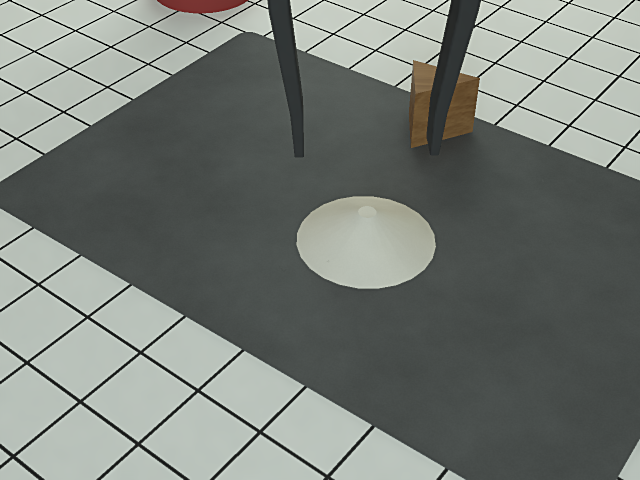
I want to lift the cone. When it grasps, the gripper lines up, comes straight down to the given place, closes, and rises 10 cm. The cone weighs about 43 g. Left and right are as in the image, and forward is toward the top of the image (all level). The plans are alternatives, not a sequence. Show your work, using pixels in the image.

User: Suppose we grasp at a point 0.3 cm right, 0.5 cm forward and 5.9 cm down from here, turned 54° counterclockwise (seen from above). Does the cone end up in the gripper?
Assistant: Open fingertips: (335, 253) and (396, 191)
Their height above the table: 1.4 cm
Way in: clear.
The fingers overlap it by 0.8 cm from their tips.
They meet a corner or a slope.
That's too steep for friction to hold.
Answer: No.

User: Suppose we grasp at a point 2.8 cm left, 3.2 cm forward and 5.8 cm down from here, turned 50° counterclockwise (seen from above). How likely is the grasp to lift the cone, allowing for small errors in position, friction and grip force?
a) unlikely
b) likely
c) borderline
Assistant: Open fingertips: (279, 220) and (348, 165)
Their height above the table: 1.5 cm
Way in: clear.
Between the pads: nothing. They close 0.9 cm short of it.
Answer: a

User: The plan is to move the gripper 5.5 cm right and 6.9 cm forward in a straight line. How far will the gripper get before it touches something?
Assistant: Path of the gripper's tip: (365, 146) to (452, 79)
Height above the table: 7.3 cm to 7.3 cm
Nothing is in the way.
Answer: All the way
